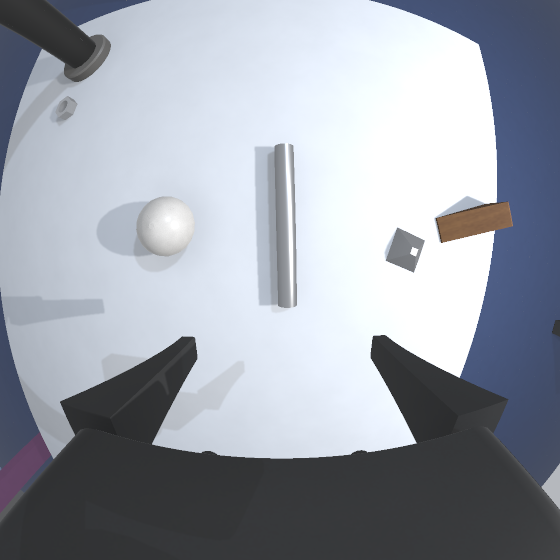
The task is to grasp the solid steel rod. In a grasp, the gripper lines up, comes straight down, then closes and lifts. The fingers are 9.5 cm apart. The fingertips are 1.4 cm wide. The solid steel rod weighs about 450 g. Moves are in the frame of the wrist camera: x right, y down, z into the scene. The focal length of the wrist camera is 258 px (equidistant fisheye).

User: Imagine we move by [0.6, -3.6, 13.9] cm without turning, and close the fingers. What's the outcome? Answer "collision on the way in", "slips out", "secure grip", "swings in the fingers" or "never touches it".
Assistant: slips out

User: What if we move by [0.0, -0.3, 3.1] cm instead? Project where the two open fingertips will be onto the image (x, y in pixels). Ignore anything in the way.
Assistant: [210, 331] and [355, 330]

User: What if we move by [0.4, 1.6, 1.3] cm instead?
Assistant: [210, 368] and [368, 366]

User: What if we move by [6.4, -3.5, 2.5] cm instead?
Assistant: [310, 282] and [442, 281]

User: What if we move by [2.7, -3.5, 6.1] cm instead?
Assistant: [255, 282] and [378, 281]
